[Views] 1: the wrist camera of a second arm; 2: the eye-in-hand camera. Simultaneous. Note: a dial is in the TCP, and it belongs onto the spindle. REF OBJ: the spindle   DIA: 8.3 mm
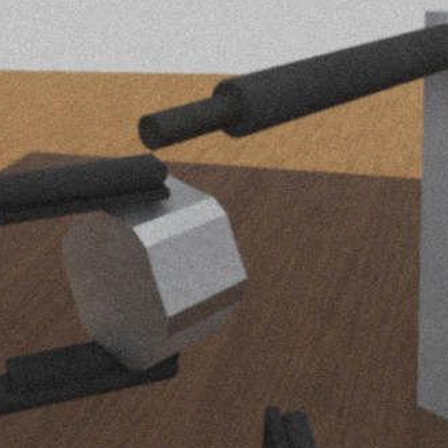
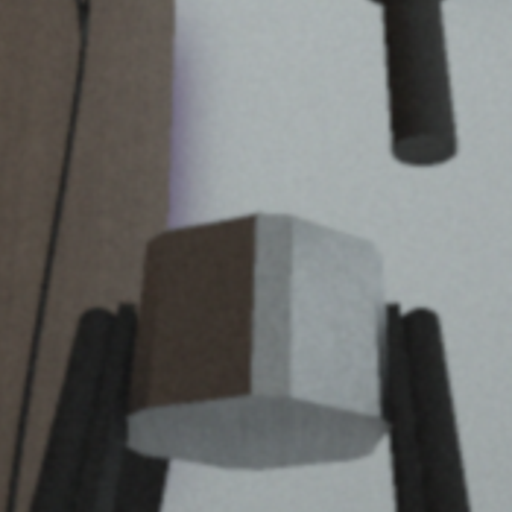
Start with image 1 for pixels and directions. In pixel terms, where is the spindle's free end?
(149, 132)
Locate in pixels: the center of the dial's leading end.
(188, 251)
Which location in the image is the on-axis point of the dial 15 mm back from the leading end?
(132, 276)
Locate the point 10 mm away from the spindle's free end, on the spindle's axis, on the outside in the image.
(114, 143)
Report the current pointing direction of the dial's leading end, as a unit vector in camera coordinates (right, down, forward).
[0.78, -0.19, 0.59]
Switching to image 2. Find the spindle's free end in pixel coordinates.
(424, 151)
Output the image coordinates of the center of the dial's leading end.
(261, 265)
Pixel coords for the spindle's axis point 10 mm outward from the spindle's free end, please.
(432, 229)
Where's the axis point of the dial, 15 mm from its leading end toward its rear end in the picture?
(257, 387)
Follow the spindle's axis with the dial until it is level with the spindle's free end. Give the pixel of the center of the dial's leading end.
(262, 215)
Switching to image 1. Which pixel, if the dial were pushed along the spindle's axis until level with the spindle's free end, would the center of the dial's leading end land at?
(212, 241)
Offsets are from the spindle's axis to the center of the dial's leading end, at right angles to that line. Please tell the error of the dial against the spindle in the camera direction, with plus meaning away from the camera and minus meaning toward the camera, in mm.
-7.5 mm
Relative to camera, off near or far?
Near
